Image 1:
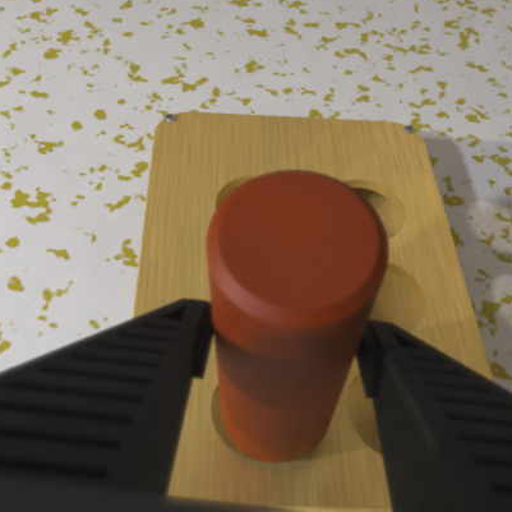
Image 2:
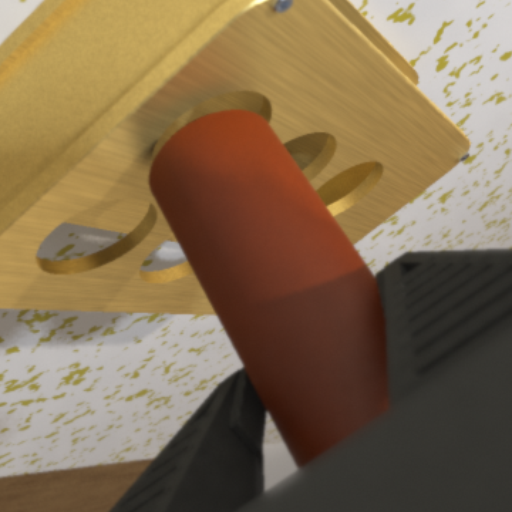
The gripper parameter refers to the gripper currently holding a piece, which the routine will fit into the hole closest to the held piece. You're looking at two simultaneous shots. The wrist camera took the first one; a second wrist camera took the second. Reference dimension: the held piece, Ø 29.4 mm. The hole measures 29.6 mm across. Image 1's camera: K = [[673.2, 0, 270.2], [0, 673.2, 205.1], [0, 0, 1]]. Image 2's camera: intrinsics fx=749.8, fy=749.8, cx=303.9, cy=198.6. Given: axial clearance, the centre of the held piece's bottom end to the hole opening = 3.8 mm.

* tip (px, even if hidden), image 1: (276, 407)
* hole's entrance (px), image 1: (265, 407)
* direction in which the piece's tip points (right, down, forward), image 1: [-0.03, 0.56, 0.83]
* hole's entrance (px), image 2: (213, 137)
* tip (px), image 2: (209, 155)
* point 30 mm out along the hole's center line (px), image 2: (279, 246)
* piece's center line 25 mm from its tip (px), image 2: (260, 239)
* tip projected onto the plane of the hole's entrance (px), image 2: (201, 142)
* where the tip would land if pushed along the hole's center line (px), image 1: (274, 413)

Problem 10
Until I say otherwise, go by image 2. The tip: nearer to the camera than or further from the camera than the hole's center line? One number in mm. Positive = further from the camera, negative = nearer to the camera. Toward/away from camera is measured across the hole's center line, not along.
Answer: -0.7

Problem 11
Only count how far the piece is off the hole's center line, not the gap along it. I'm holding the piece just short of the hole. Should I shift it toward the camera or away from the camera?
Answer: I should shift it away from the camera.

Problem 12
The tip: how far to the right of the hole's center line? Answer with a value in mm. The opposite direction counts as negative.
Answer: -2.9

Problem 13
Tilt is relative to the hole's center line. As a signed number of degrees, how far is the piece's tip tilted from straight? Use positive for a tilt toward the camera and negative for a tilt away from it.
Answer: -10°

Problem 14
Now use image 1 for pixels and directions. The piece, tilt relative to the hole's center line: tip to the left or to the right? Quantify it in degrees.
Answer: 2 deg right

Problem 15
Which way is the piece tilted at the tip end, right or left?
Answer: Right
